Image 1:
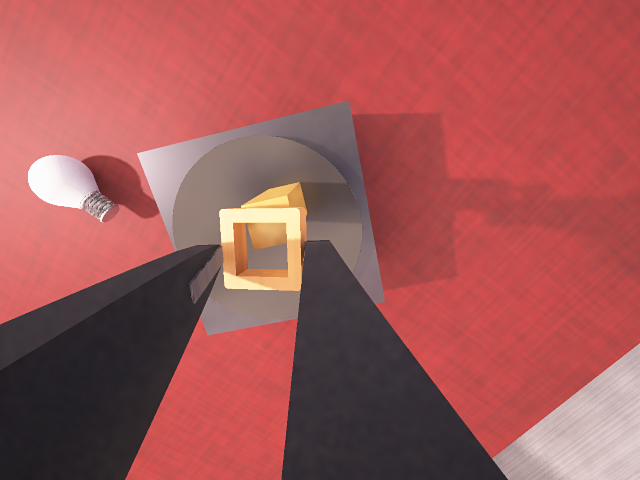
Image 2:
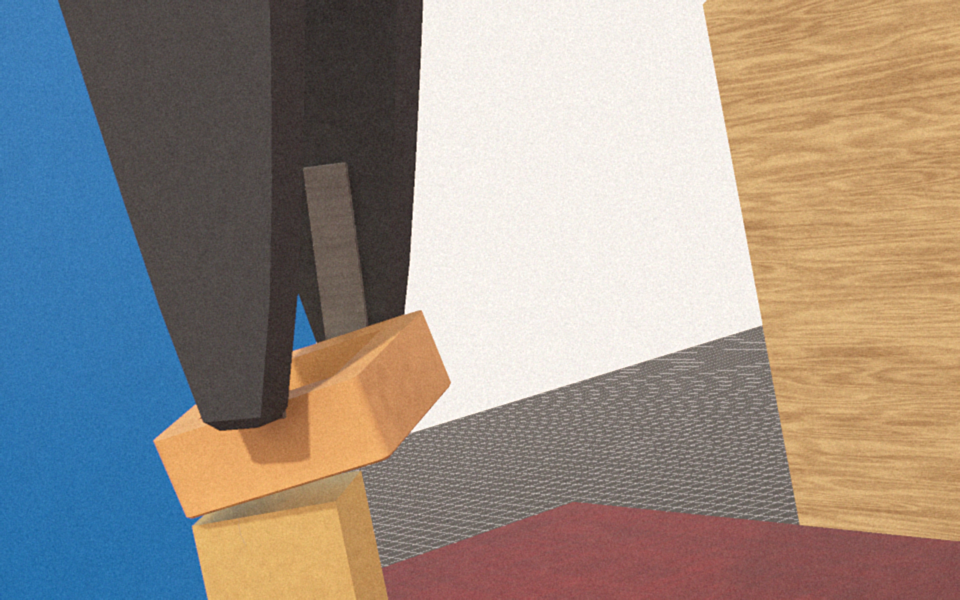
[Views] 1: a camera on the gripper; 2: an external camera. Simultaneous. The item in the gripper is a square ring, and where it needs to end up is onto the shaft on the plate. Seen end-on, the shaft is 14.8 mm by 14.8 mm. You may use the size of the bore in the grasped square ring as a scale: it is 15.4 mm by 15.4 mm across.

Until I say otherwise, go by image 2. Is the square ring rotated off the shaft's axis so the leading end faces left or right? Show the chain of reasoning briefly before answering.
Leading end at (323, 450)
10 mm back along its center line: (286, 360)
If it were straight, that would be at (303, 354)
The difference has a component of 18.4 px left
At about 9.94 px/mm, that's 18.4 / 9.94 = 1.9 mm
Its back end leans asin(1.9 / 10) = 11° that way, so its leading end points right
Final answer: right

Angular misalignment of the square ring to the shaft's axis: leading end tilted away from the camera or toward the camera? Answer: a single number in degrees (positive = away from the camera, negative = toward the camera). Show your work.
Leading end at (323, 450)
10 mm back along its center line: (286, 360)
If it were straight, that would be at (303, 354)
The difference has a component of 0.6 px toward the camera
At about 1.11 px/mm, that's 0.6 / 1.11 = 0.5 mm
Its back end leans asin(0.5 / 10) = 3° that way, so its leading end points away from the camera
Final answer: +3

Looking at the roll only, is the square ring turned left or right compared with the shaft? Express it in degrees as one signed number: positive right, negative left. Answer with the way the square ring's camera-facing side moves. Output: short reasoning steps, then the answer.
Across its leading end, its midline runs from (227, 479) to (423, 419)
Matched to the shaft, that would run from (221, 486) to (428, 412)
So it's rolled about 11° left
Final answer: -11

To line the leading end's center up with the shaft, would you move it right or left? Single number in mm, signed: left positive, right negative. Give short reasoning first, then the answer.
Leading end at (323, 450), shaft at (279, 497)
Gap along the axis ≈ 4.1 mm
Pushed straight on, it lands at (332, 489)
Its miss has a component of 53.5 px right
Scale that way ≈ 9.82 px/mm
Offset = 53.5 / 9.82 = 5.4 mm
Final answer: +5.4

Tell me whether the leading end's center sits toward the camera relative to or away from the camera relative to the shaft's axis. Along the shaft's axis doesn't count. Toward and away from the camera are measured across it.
toward

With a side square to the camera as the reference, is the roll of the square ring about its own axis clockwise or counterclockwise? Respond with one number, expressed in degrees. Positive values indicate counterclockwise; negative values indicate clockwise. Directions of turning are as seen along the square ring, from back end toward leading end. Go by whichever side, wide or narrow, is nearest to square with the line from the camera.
-26
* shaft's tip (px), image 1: (270, 223)
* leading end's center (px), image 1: (270, 245)
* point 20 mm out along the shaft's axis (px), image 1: (255, 241)
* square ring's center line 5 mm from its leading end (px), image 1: (264, 247)
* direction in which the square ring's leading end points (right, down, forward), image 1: [0.15, -0.15, 0.98]
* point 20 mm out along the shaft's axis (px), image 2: (238, 307)
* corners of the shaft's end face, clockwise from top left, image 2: (192, 526), (226, 493), (361, 470), (335, 501)
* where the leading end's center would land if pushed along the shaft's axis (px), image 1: (272, 241)

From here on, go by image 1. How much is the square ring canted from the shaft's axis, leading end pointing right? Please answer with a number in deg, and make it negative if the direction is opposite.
+8
